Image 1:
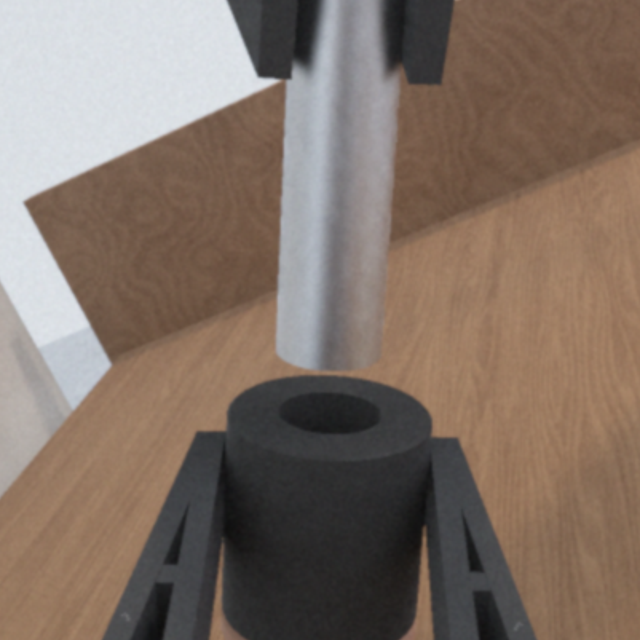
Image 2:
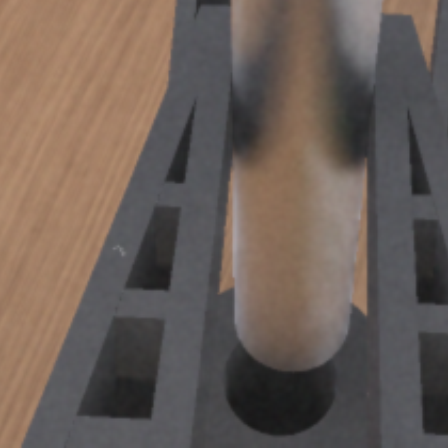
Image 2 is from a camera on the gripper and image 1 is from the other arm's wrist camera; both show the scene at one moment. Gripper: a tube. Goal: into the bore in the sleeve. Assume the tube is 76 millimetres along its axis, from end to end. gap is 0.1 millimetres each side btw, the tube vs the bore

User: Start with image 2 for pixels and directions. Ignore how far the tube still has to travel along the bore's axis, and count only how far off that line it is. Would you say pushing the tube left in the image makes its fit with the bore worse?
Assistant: No
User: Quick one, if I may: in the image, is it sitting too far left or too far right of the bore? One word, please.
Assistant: right
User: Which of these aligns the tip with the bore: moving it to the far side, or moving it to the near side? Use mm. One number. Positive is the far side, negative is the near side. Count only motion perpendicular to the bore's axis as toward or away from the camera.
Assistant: -3.3
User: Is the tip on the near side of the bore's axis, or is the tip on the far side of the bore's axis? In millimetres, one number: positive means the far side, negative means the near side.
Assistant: 3.3
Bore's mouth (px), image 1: (330, 412)
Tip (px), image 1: (328, 351)
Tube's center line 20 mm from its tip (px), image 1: (337, 194)
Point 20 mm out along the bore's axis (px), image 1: (338, 264)
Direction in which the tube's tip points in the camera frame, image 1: [-0.06, 0.95, 0.31]
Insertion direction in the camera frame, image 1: [-0.06, 0.95, 0.31]
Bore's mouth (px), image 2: (280, 380)
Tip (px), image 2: (292, 316)
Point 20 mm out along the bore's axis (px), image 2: (283, 301)
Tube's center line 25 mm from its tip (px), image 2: (297, 206)
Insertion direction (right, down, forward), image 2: [-0.02, 0.67, 0.74]
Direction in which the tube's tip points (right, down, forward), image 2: [-0.02, 0.67, 0.74]
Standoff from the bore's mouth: 9.7 mm
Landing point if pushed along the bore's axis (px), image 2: (290, 353)
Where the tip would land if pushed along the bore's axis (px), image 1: (324, 423)
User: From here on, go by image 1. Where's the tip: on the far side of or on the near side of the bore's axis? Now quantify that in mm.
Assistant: 3.4 mm to the near side
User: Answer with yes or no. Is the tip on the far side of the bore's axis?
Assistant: No
